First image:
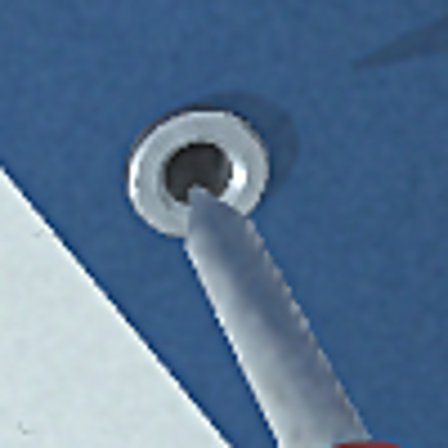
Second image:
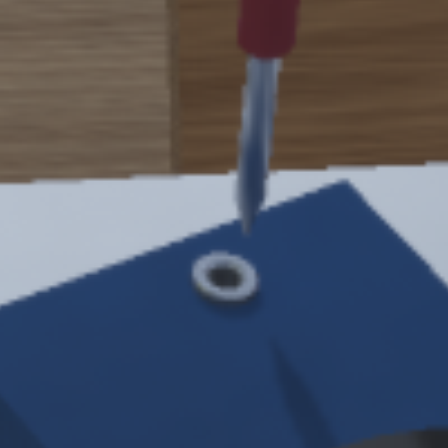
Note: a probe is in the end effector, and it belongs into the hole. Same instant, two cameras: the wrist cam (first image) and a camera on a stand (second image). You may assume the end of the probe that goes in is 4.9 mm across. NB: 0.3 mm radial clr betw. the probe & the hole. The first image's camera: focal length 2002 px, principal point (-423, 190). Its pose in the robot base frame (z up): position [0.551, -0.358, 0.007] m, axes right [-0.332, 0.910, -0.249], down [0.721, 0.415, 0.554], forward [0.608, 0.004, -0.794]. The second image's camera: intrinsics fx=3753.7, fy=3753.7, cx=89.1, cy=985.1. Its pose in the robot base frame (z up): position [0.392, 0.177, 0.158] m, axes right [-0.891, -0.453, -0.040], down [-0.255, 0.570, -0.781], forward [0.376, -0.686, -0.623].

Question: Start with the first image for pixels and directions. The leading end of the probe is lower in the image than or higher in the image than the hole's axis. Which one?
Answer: higher

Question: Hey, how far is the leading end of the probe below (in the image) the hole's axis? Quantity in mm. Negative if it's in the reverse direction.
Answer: -2.0

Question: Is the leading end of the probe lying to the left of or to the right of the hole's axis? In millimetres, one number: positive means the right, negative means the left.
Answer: -2.4

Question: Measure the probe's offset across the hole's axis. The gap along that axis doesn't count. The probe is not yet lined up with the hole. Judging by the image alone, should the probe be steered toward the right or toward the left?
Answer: Toward the right

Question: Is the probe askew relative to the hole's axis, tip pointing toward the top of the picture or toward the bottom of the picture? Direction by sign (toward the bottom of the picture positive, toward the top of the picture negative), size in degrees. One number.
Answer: -5

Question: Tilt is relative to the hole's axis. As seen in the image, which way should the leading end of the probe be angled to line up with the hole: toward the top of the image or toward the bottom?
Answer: bottom
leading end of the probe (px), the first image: (195, 189)
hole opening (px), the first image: (200, 177)
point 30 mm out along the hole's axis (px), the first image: (321, 360)
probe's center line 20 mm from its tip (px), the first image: (269, 334)
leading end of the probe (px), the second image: (246, 233)
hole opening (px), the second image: (225, 274)
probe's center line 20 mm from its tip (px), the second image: (256, 134)
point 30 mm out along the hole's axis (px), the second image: (256, 129)
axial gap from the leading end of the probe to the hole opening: 7.1 mm
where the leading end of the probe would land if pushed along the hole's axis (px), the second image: (239, 266)
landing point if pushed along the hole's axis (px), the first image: (172, 153)
